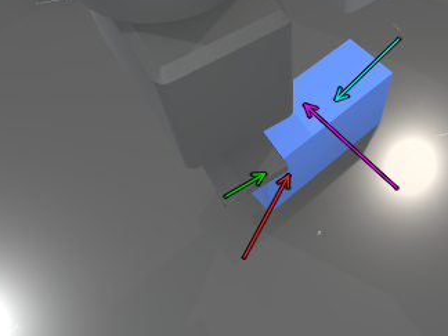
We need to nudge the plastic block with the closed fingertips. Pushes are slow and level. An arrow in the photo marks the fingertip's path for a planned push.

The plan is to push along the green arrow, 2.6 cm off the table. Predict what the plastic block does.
It slides along with almost no turn.
